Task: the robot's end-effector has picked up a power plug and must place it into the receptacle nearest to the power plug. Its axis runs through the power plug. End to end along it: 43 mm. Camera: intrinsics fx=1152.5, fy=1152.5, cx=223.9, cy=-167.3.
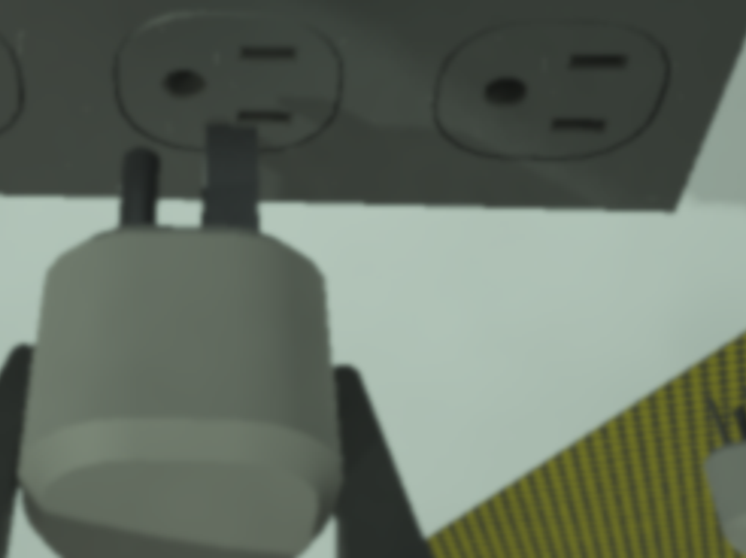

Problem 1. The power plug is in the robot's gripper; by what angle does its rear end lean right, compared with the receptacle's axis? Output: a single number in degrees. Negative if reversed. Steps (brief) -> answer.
Tip at [188, 157]
30 mm back along its center line: [182, 391]
If it were straight, that would be at [174, 390]
The difference has a component of 7.6 px right
At about 9.4 px/mm, that's 7.6 / 9.4 = 0.8 mm
Its rear end leans asin(0.8 / 30) = 2° that way, so its tip points left
Answer: 2

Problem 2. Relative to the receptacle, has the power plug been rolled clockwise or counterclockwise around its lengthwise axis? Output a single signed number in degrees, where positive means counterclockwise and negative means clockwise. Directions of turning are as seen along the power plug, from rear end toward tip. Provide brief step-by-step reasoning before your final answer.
Across its tip, its midline runs from [123, 155] to [252, 159]
Matched to the receptacle, that would run from [123, 157] to [252, 158]
So it's rolled about 3° clockwise
Answer: -3

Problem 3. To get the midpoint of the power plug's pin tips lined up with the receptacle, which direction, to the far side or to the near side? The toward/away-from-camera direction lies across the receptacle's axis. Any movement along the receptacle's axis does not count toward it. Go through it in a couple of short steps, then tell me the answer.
Tip at [188, 157], receptacle at [228, 85]
Gap along the axis ≈ 10.6 mm
Pushed straight in, it lands at [191, 92]
Its miss has a component of 8.5 px to the far side
Scale that way ≈ 4.96 px/mm
Offset = 8.5 / 4.96 = 1.7 mm
Answer: Near side
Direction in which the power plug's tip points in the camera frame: [0.00, -0.60, 0.80]
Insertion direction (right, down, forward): [0.02, -0.60, 0.80]
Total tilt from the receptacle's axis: 2°
